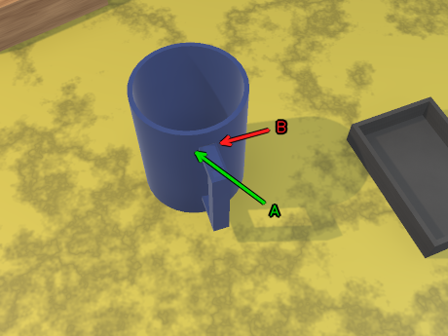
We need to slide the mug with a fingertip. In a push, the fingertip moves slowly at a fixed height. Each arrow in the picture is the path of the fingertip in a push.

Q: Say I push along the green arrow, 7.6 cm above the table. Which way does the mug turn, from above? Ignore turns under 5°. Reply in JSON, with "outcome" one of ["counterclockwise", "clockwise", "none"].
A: {"outcome": "clockwise"}

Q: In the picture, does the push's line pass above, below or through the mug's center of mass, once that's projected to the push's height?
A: Below it

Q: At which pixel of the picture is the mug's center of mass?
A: [195, 144]

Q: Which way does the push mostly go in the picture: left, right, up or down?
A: left

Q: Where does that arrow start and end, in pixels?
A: From [263, 202] to [196, 153]
